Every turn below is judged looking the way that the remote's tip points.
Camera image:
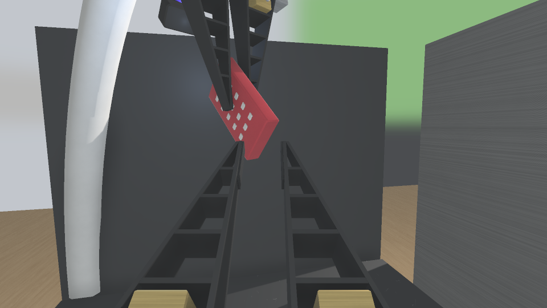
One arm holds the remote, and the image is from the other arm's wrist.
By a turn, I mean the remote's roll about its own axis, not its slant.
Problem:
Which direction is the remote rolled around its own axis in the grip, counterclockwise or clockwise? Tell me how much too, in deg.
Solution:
clockwise, 5.3°
